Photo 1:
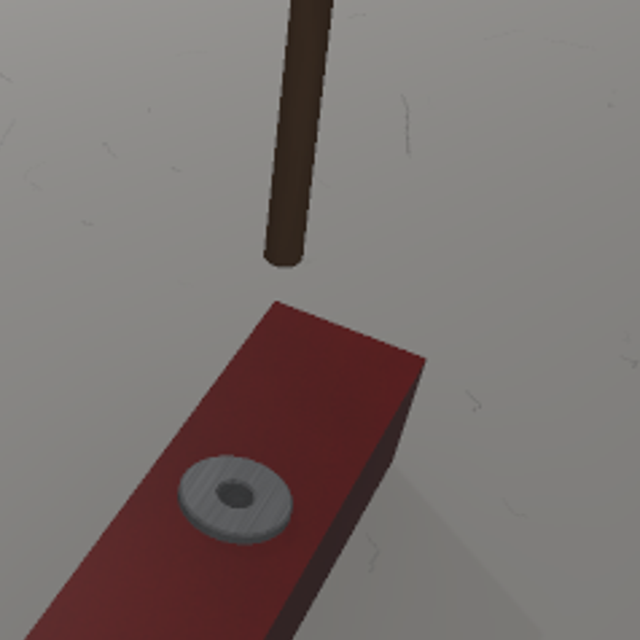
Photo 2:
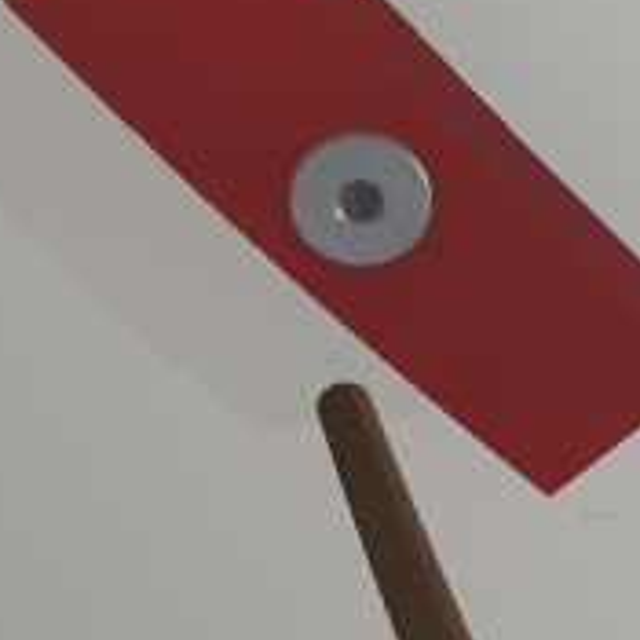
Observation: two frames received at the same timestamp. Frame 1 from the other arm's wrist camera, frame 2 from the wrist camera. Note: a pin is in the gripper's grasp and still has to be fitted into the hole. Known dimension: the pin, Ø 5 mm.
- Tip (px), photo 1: (282, 261)
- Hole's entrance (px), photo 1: (236, 493)
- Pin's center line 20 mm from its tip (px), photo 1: (299, 113)
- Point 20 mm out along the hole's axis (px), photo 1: (260, 393)
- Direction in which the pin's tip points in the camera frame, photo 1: [-0.01, 0.86, 0.51]
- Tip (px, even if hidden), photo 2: (342, 401)
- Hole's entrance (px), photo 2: (360, 203)
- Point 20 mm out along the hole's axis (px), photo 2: (359, 288)
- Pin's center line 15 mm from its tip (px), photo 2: (381, 504)
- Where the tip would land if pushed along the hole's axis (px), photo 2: (347, 184)
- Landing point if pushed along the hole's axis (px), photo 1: (224, 503)
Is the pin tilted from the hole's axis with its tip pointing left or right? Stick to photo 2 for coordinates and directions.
Left
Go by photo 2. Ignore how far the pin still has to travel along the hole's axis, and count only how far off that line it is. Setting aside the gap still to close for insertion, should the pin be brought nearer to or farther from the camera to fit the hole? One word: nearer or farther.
farther
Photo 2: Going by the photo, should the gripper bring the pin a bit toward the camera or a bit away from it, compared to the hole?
A bit away from the camera, 2 mm.
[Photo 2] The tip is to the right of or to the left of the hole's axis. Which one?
Left
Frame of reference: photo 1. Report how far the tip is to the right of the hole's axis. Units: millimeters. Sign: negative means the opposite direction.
-1
